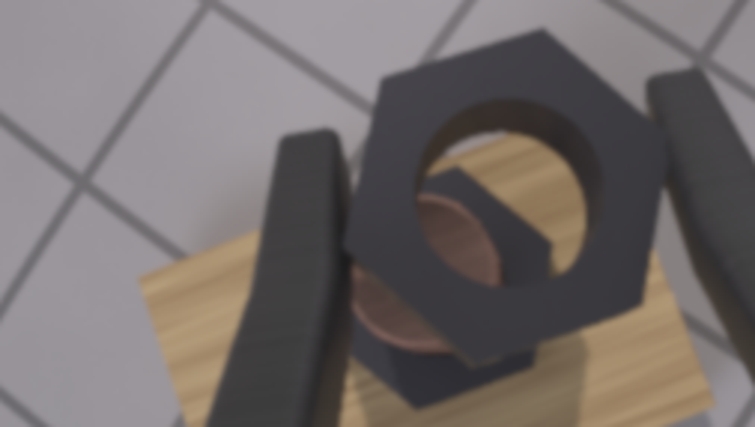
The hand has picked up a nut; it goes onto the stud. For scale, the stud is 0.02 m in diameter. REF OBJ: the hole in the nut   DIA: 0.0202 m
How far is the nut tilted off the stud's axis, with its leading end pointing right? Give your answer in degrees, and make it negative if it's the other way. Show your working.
Leading end at (501, 216)
10 mm back along its center line: (506, 202)
If it were straight, that would be at (498, 203)
The difference has a component of 7.7 px right
At about 9.0 px/mm, that's 7.7 / 9.0 = 0.9 mm
Its tail end leans asin(0.9 / 10) = 5° that way, so its leading end points left
=> -5

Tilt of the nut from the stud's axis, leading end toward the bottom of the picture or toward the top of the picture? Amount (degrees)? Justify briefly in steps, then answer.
Leading end at (501, 216)
10 mm back along its center line: (506, 202)
If it were straight, that would be at (498, 203)
The difference has a component of 1.5 px toward the top of the picture
At about 8.93 px/mm, that's 1.5 / 8.93 = 0.2 mm
Its tail end leans asin(0.2 / 10) = 1° that way, so its leading end points toward the bottom of the picture
=> 1° down

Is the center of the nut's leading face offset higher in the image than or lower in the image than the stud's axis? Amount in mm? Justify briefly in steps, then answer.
Leading end at (501, 216), stud at (419, 270)
Gap along the axis ≈ 7.7 mm
Pushed straight on, it lands at (502, 224)
Its miss has a component of 46.4 px toward the top of the picture
Scale that way ≈ 7.94 px/mm
Offset = 46.4 / 7.94 = 5.8 mm
=> 5.8 mm higher
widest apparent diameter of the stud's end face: 144 px
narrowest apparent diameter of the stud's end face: 142 px
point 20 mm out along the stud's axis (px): (401, 252)
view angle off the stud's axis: 8°
